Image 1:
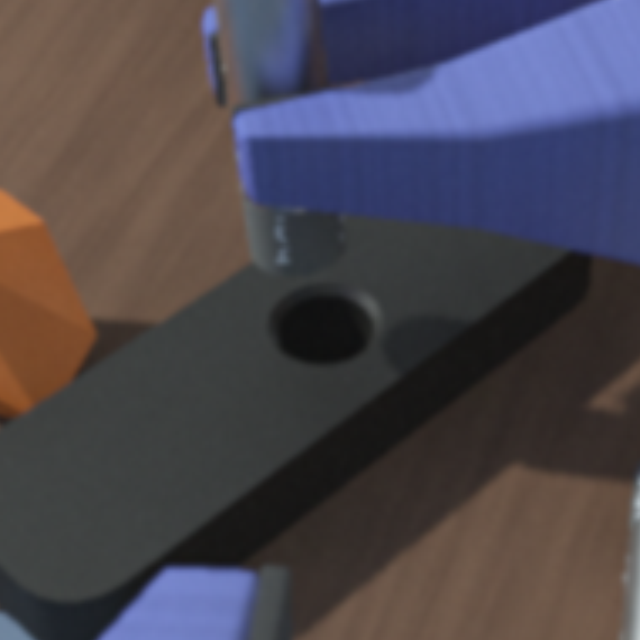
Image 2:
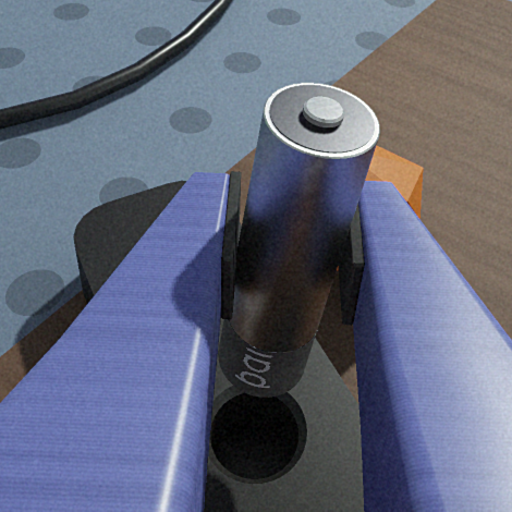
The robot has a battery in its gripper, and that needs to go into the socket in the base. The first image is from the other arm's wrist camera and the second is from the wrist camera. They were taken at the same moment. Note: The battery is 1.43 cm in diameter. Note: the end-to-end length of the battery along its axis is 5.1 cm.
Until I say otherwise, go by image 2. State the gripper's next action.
Swing the battery's rear end 6° left, pivoting on its lower end. Move the battery 3.0 mm to the near side. Then push it straight in.
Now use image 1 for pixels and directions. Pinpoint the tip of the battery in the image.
(298, 248)
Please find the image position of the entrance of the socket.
(325, 323)
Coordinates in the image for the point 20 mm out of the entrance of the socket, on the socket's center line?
(317, 231)
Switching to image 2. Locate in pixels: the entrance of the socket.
(254, 429)
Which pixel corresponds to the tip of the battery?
(261, 356)
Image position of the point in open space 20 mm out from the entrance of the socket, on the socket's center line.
(259, 362)
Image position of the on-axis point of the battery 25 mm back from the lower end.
(287, 254)
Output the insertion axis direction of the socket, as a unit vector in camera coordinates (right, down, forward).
[-0.06, 0.80, 0.59]
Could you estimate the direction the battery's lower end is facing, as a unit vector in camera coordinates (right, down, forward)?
[-0.16, 0.80, 0.58]
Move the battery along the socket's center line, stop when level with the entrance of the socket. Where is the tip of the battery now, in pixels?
(258, 412)
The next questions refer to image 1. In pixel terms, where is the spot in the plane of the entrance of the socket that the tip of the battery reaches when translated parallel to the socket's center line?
(305, 325)
